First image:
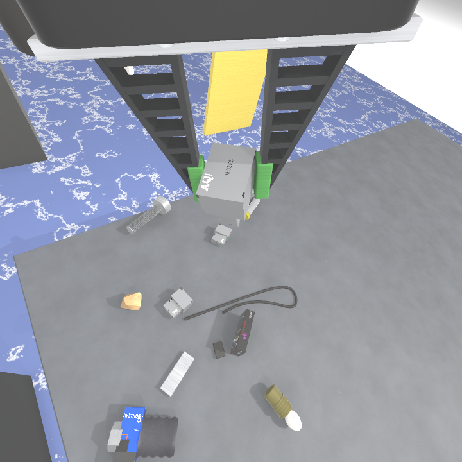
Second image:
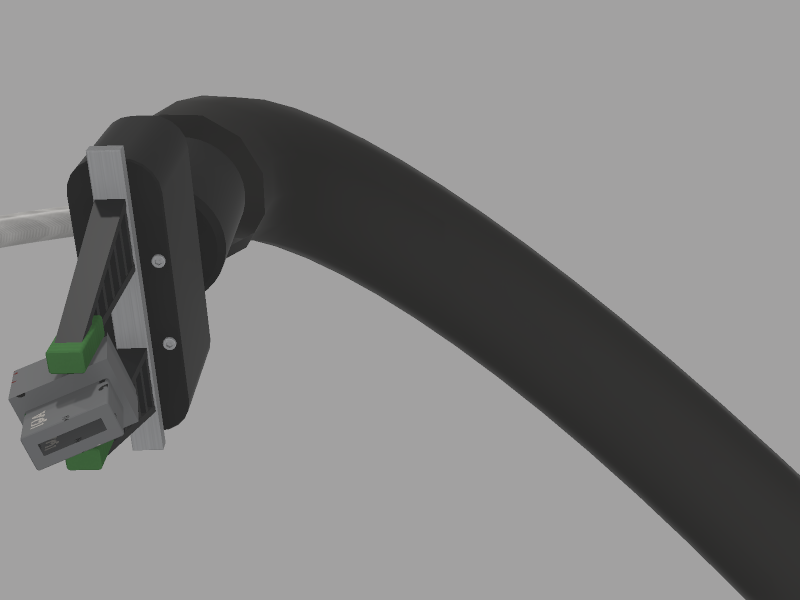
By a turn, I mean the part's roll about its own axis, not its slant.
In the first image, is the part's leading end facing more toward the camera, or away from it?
Away
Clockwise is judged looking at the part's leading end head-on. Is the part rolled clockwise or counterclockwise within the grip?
Counterclockwise
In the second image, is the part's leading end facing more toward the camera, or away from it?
Toward
